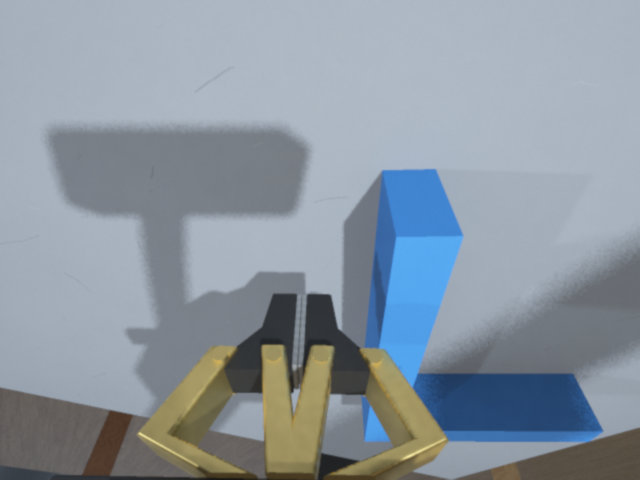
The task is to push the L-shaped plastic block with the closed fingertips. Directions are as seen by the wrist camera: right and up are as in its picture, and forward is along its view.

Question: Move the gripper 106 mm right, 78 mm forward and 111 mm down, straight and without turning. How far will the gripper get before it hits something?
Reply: About 28 mm
